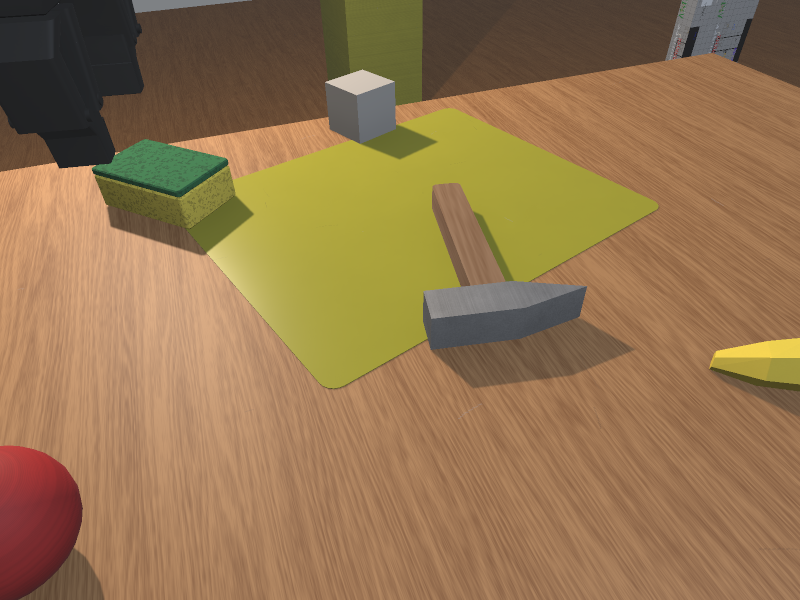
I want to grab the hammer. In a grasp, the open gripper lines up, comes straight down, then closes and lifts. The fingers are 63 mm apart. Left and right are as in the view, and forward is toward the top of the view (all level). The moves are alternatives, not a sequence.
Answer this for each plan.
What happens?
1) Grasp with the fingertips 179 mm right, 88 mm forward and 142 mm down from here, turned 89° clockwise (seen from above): The fingers miss it, and close on air.
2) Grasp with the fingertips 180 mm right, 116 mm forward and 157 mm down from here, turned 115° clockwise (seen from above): It swings in the fingers, since they grip too far from its center of mass.
